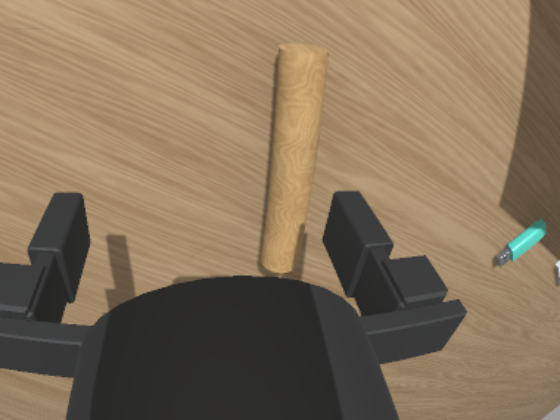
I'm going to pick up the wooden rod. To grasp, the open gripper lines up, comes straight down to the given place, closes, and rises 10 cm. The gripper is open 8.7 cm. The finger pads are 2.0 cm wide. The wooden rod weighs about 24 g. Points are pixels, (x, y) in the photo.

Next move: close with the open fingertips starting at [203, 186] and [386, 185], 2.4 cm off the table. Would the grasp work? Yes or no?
No
